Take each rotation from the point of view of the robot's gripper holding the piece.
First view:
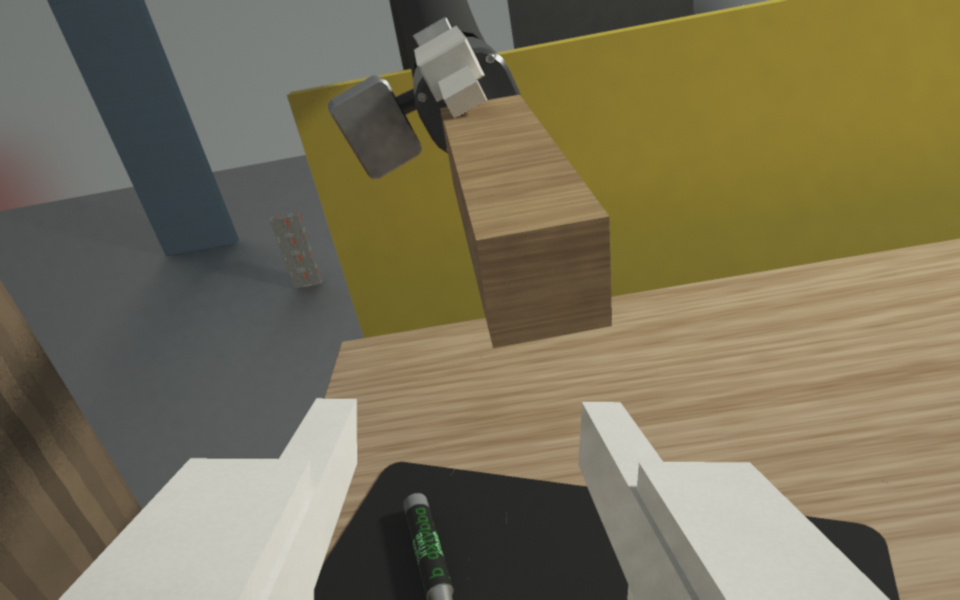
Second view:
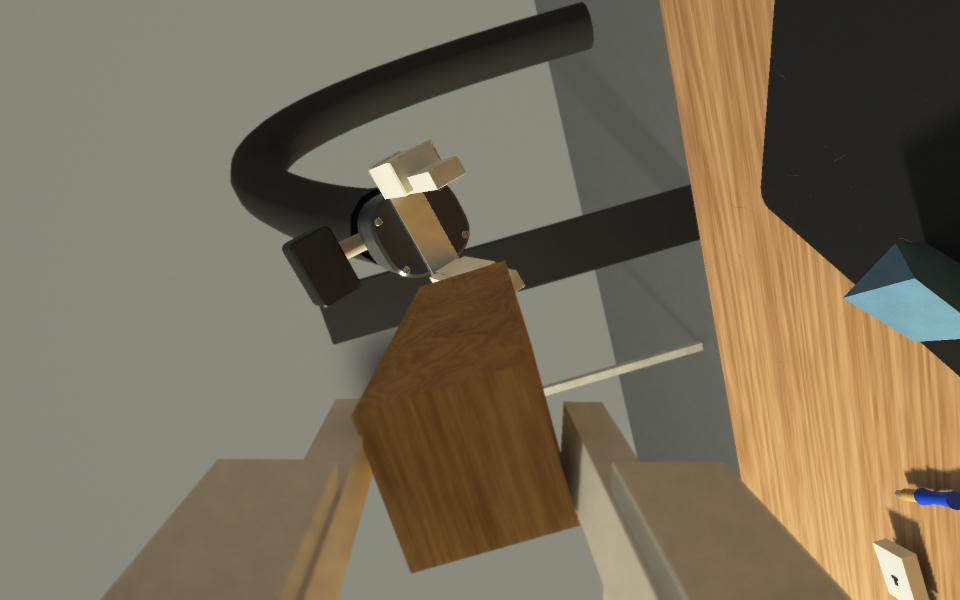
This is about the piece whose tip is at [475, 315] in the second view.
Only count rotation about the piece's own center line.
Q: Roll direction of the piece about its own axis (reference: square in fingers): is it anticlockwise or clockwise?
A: anticlockwise
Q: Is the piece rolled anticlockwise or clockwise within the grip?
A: anticlockwise
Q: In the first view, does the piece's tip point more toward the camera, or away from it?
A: toward
